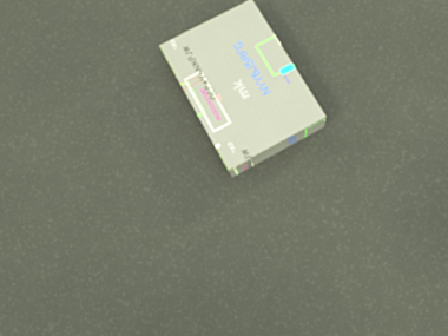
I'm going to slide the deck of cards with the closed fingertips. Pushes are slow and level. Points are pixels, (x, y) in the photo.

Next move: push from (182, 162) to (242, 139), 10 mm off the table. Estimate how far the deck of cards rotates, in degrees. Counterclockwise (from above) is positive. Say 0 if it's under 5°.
19
